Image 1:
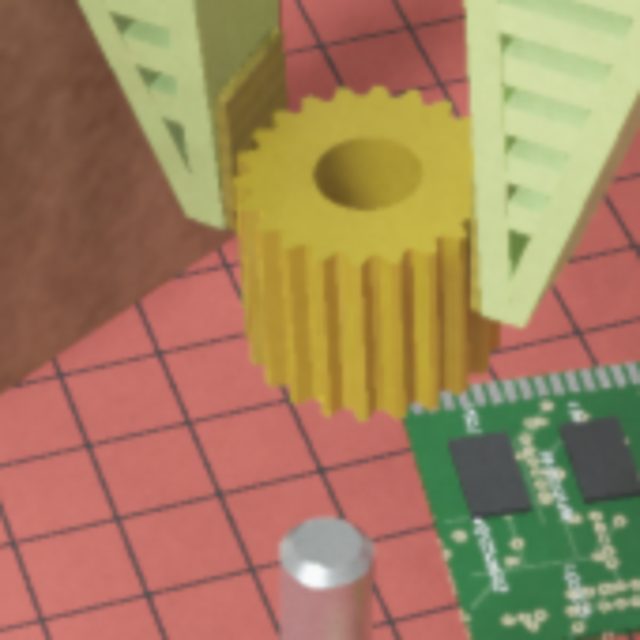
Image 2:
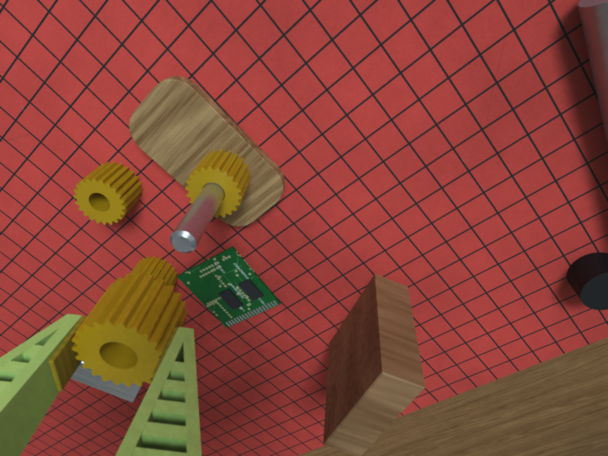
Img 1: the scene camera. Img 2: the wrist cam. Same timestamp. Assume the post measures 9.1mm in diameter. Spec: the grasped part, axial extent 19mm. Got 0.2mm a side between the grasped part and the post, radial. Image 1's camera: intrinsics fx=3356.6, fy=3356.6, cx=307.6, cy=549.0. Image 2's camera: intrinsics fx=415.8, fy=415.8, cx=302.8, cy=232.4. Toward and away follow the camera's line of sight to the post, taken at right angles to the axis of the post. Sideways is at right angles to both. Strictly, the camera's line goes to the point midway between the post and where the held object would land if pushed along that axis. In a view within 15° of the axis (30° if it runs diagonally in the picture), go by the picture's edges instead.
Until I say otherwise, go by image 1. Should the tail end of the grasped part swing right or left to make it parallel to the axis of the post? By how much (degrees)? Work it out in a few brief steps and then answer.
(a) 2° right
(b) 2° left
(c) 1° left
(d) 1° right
Leading end at [373, 329]
10 mm back along its center line: [370, 248]
If it were straight, that would be at [375, 247]
The difference has a component of 4.9 px left
At about 11.3 px/mm, that's 4.9 / 11.3 = 0.4 mm
Its tail end leans asin(0.4 / 10) = 2° that way, so its leading end points right
So: a

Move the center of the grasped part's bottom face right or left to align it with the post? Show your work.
Leading end at [373, 329], post at [327, 542]
Gap along the axis ≈ 24.4 mm
Pushed straight on, it lands at [369, 513]
Its miss has a component of 41.7 px right
Scale that way ≈ 10.45 px/mm
Offset = 41.7 / 10.45 = 4.0 mm
So: Left

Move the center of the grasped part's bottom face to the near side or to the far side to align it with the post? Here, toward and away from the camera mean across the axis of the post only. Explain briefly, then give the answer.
Image 1: leading end at [373, 329], post at [327, 542]
Image 2: leading end at [147, 305], post at [181, 244]
Let g be the gap along the axis, d the offset away from image 1's camera, and s the offset to the right in image 1
s ≈ 4.0 mm
In image 1 it looks 19.4 mm out along the axis: 0.68 g + 0.73 d - 0.01 s = 19.4
In image 2 it looks 0.9 mm across the axis (right is positive): 0.82 d - 0.58 s = 0.9
Solving: g = 24.4 mm, d = 3.9 mm
So: Near side

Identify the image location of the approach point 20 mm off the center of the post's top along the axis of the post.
[328, 393]

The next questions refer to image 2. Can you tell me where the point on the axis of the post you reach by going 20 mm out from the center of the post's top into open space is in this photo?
[157, 282]

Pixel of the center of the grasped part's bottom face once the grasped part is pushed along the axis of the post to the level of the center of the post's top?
[177, 256]
